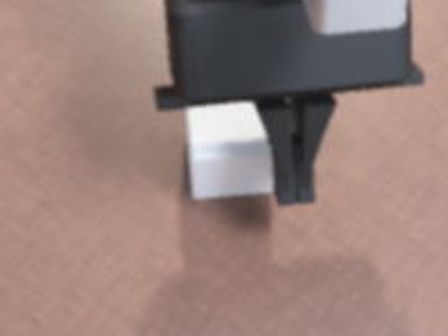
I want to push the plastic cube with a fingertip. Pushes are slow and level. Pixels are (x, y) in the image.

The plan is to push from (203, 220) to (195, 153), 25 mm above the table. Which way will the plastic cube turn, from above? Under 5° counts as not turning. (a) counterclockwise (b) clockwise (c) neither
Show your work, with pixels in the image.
In the image, it goes mostly up.
The center of mass is at (229, 141). Projected to the push's height, it's at (230, 132).
The push's line passes left of the center of mass.
Pushing up, left of the center of mass, turns it clockwise.
Answer: b
